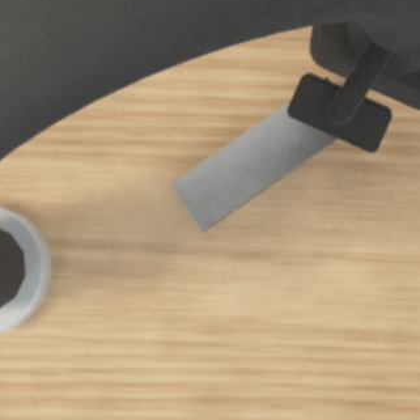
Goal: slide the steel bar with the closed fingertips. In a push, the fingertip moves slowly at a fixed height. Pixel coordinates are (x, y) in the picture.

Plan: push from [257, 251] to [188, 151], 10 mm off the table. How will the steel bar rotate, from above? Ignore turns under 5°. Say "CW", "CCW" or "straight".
CW

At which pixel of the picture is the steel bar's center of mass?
[265, 154]

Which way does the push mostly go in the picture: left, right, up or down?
up
